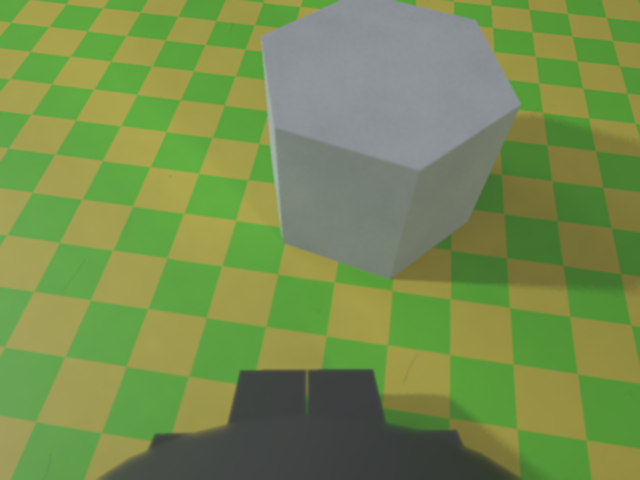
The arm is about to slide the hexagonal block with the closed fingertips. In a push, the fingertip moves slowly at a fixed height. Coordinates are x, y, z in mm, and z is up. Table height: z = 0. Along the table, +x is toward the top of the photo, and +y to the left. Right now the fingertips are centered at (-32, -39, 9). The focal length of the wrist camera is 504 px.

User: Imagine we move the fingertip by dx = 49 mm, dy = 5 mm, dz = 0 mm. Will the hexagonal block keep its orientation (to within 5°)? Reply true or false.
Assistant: false

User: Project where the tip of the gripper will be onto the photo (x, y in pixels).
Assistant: (291, 200)

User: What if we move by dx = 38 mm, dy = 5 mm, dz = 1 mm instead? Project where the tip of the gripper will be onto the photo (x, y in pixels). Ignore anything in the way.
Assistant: (289, 234)

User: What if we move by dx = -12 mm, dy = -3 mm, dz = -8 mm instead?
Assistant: (319, 453)

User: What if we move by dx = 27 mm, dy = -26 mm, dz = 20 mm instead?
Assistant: (433, 229)
